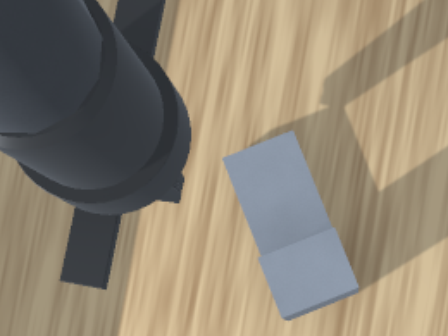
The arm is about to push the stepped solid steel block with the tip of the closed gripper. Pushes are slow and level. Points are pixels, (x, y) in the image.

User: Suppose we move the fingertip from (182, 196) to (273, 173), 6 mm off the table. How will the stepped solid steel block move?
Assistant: It slides, and turns clockwise by about 25° (seen from above).
